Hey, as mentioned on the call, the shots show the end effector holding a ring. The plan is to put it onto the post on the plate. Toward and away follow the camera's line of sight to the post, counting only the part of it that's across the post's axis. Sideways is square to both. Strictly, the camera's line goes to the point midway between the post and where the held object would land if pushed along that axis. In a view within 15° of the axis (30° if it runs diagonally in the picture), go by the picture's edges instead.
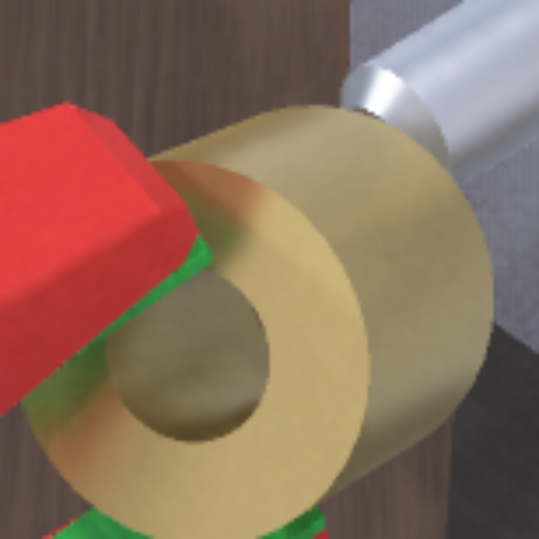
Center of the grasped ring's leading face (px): (324, 284)
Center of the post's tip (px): (374, 150)
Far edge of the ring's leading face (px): (184, 366)
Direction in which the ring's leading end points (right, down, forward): [0.39, -0.09, 0.91]
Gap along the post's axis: 7 mm
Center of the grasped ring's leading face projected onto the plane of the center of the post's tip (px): (412, 226)
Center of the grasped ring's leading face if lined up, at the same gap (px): (285, 207)

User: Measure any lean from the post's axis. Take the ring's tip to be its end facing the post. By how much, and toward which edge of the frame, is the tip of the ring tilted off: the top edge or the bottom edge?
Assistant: 3° toward the bottom edge

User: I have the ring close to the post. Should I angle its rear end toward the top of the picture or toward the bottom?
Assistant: Bottom

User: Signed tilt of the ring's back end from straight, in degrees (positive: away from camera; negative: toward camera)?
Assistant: -35°

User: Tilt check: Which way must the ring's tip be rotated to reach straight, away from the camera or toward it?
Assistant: The tip must be rotated 35° toward the camera.
